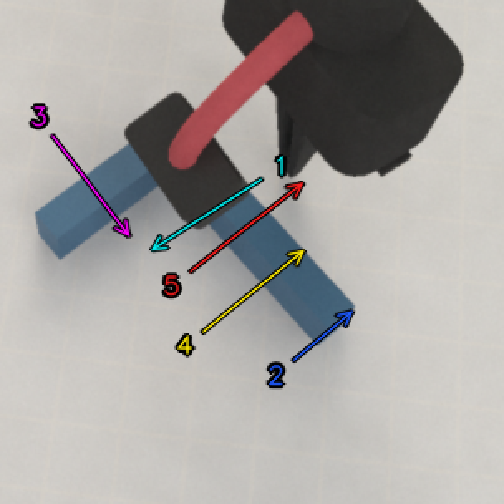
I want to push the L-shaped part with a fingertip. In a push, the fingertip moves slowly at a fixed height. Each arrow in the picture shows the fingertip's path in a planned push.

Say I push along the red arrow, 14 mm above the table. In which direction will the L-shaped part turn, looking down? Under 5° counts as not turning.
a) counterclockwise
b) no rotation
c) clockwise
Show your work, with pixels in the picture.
The push goes from [190, 271] to [301, 184].
In the picture, it goes mostly right.
The center of mass is at [195, 215].
The push's line passes below the center of mass.
Pushing right, below the center of mass, turns it counterclockwise.
Answer: a
